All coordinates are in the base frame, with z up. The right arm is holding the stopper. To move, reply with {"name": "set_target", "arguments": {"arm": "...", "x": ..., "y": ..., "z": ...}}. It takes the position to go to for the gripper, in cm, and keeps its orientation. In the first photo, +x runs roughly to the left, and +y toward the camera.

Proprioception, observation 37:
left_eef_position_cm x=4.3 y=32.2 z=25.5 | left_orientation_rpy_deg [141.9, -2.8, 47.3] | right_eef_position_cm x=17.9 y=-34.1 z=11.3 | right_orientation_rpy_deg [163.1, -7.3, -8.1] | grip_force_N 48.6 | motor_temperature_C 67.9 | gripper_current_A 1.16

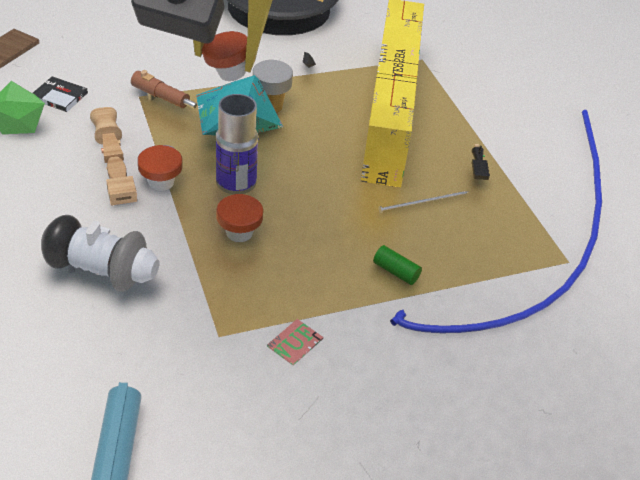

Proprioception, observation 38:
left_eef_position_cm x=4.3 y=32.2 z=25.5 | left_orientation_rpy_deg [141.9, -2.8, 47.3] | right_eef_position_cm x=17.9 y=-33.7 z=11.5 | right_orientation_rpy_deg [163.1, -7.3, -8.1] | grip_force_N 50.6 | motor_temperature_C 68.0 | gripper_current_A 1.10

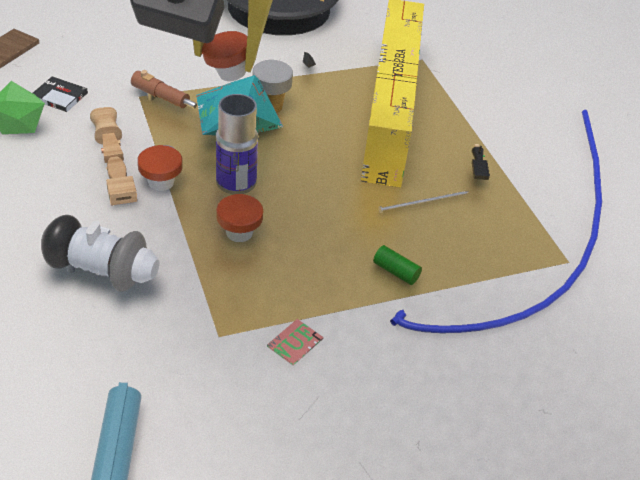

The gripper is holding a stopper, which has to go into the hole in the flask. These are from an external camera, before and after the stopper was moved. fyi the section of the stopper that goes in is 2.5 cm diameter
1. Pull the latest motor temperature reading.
68.0 C
